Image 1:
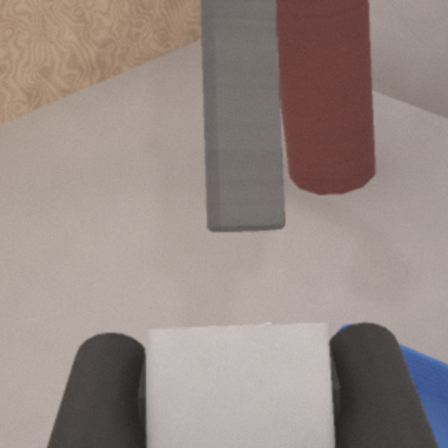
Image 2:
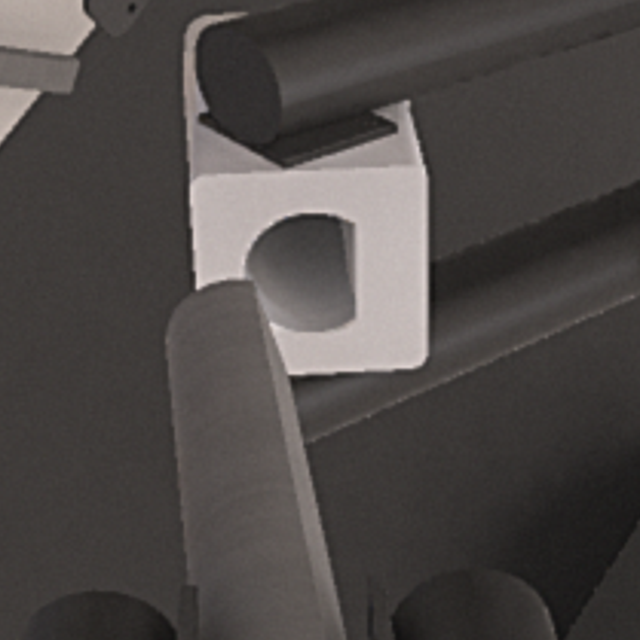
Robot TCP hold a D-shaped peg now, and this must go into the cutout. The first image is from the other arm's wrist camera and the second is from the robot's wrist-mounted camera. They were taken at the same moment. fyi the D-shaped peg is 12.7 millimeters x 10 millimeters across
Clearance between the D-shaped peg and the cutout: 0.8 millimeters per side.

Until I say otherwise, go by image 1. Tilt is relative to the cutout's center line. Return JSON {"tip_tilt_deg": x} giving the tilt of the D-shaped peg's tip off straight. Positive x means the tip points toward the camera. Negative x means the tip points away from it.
{"tip_tilt_deg": -4.7}

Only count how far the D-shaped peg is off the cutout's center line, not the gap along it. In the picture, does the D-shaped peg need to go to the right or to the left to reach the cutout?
It needs to go to the left.

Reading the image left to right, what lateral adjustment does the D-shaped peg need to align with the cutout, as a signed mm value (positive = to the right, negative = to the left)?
-2.0 mm

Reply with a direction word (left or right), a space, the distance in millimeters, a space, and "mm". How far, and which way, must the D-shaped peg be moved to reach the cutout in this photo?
left 2.0 mm

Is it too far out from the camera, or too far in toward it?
Too far out from the camera, 8.1 mm.
